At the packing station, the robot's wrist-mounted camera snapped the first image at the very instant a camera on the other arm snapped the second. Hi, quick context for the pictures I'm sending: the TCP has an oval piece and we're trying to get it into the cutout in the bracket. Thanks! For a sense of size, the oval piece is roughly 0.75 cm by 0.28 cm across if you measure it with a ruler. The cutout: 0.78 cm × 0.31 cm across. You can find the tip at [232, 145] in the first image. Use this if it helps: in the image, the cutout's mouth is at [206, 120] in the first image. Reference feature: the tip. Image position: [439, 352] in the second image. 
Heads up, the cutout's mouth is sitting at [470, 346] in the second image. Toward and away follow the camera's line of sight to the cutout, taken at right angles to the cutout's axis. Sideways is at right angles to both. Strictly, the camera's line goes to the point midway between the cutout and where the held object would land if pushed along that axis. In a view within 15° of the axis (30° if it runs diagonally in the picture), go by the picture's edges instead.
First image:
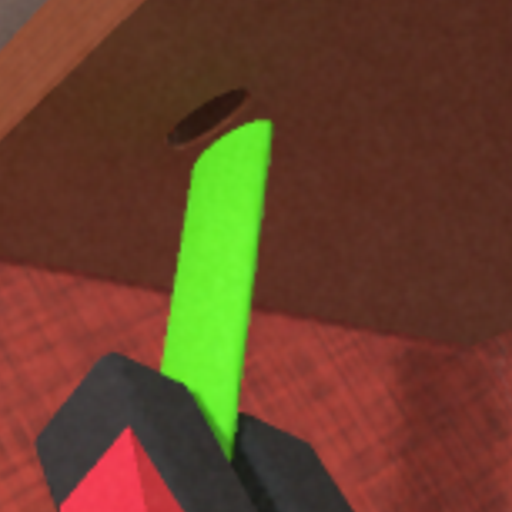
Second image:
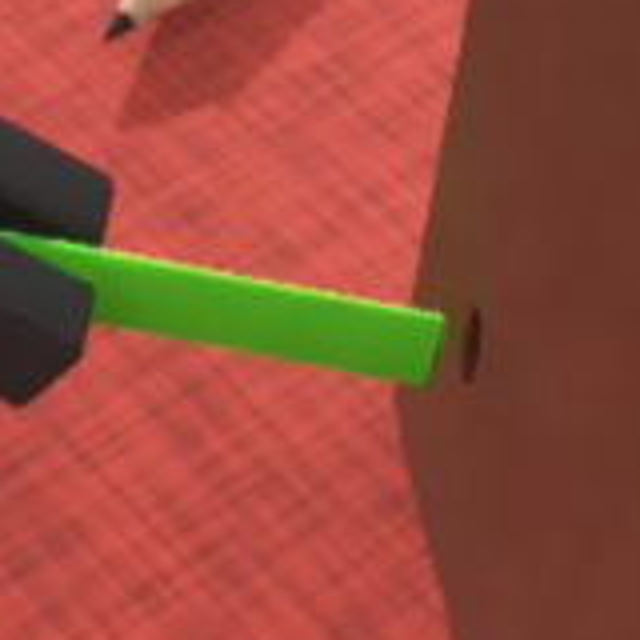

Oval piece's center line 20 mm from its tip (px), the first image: [201, 359]
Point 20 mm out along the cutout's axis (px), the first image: [242, 360]
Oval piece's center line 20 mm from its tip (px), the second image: [158, 298]
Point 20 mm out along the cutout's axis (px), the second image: [189, 372]
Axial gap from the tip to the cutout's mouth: 2.6 mm
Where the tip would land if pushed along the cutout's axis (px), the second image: [476, 349]
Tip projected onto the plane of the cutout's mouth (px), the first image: [227, 115]
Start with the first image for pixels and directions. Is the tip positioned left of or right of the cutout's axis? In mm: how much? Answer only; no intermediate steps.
Right, 1.5 mm
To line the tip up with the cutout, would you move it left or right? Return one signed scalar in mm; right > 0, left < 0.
-1.5
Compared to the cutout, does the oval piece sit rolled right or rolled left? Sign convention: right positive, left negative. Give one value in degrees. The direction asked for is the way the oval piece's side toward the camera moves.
+2
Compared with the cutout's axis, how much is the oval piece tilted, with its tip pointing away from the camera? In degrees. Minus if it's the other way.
+15
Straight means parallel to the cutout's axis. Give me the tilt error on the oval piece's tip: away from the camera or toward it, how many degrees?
Away from the camera, 15°
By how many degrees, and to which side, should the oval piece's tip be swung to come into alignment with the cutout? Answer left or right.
11 degrees, left
